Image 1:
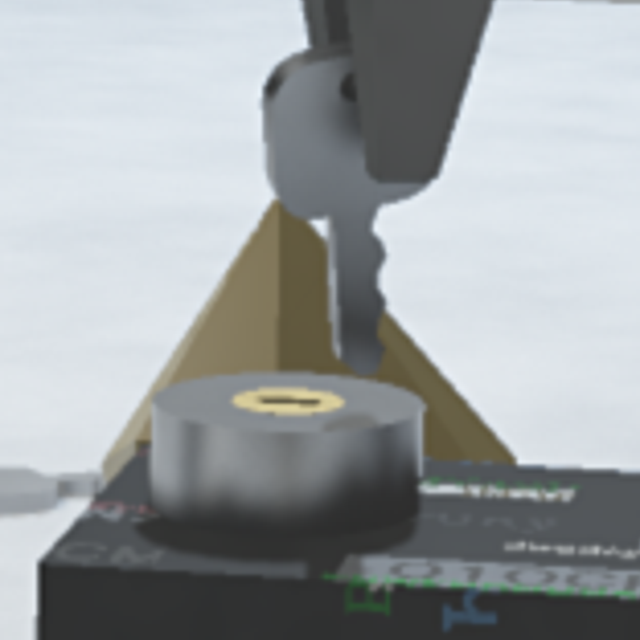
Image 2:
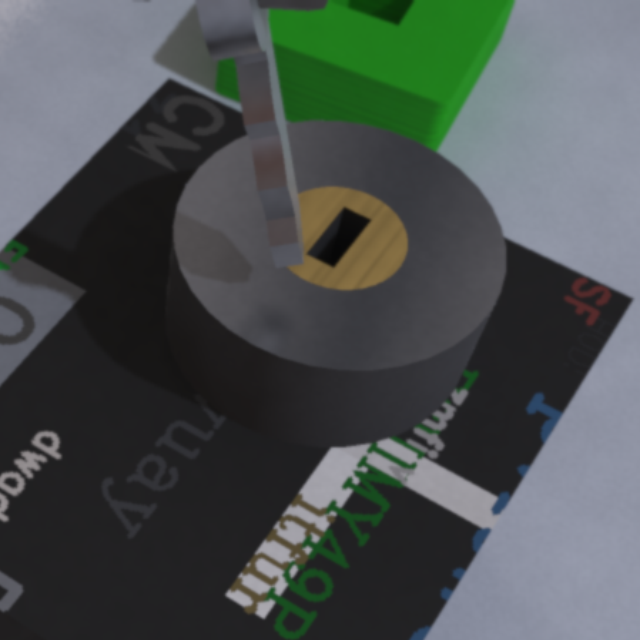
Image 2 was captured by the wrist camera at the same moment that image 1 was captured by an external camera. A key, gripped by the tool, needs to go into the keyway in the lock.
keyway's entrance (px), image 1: (288, 401)
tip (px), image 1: (365, 369)
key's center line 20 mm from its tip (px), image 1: (357, 218)
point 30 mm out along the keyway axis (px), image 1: (294, 143)
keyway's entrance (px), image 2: (339, 237)
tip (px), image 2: (289, 258)
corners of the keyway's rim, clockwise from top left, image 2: (344, 206), (371, 220), (333, 268), (305, 254)
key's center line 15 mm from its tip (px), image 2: (261, 102)
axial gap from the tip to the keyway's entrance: 4 mm
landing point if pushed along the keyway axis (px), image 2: (282, 293)
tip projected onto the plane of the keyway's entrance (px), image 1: (364, 407)
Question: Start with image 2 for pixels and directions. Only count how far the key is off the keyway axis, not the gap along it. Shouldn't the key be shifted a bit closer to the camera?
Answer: No
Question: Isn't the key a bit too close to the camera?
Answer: Yes
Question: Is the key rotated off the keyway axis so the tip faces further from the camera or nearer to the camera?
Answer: nearer
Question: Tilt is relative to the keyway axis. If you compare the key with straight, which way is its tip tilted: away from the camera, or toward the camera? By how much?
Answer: Toward the camera, 8 degrees
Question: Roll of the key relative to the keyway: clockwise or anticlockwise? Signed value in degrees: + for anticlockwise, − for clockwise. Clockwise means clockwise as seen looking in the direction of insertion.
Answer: +29
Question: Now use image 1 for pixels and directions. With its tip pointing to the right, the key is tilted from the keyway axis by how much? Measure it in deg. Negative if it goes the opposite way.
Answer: +4
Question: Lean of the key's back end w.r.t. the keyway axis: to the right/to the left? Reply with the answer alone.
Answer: left
